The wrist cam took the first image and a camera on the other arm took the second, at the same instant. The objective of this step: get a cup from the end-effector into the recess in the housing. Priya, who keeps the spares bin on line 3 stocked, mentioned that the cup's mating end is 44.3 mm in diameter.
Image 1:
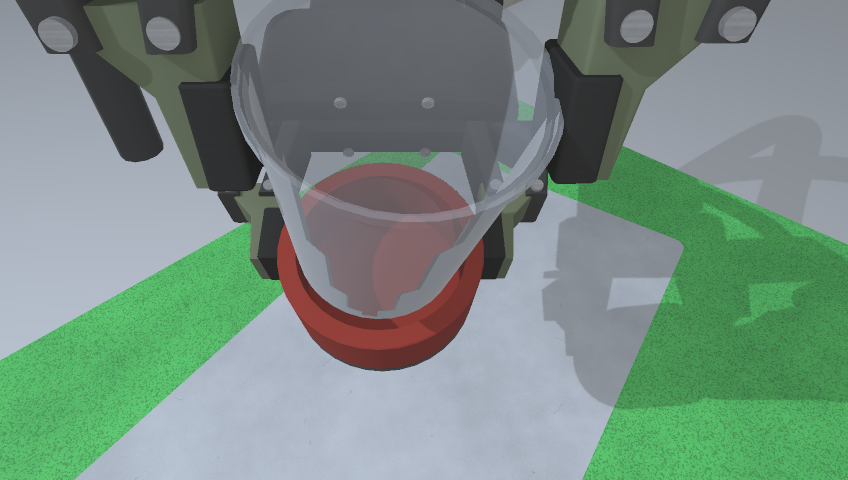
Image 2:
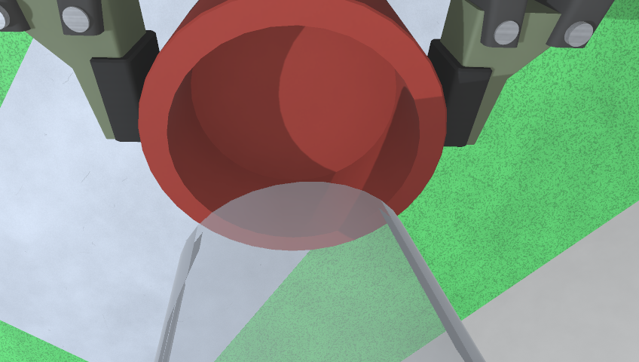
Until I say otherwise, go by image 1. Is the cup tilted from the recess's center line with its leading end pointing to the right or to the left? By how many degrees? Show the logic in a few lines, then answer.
Leading end at (378, 242)
50 mm back along its center line: (396, 124)
If it were straight, that would be at (365, 125)
The difference has a component of 30.9 px to the right
At about 5.26 px/mm, that's 30.9 / 5.26 = 5.9 mm
Its back end leans asin(5.9 / 50) = 7° that way, so its leading end points to the left
Final answer: left, 7°

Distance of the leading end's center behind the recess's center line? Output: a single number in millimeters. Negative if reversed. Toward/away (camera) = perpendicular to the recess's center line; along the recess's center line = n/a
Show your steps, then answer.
Image 1: leading end at (378, 242), recess at (381, 247)
Image 2: leading end at (297, 269), recess at (295, 153)
Let g be the gap along the axis, d the offset away from image 1's camera, and s the offset to the right in image 1
s ≈ -0.7 mm
In image 1 it looks 1.3 mm out along the axis: 0.44 g + 0.9 d = 1.3
In image 2 it looks 22.7 mm out along the axis: 0.58 g - 0.81 d - 0.07 s = 22.7
Solving: g = 24.4 mm, d = -10.5 mm
Final answer: -10.5

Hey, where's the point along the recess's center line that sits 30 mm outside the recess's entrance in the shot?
(376, 200)

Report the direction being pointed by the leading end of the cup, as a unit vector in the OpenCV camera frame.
[-0.12, 0.45, 0.88]

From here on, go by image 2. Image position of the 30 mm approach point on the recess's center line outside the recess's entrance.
(295, 257)

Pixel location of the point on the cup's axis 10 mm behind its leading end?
(304, 315)

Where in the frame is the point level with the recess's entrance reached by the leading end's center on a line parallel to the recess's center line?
(296, 188)

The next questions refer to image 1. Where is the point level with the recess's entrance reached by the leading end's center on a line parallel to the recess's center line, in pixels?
(381, 276)

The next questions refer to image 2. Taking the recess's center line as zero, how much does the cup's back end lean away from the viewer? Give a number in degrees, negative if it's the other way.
0
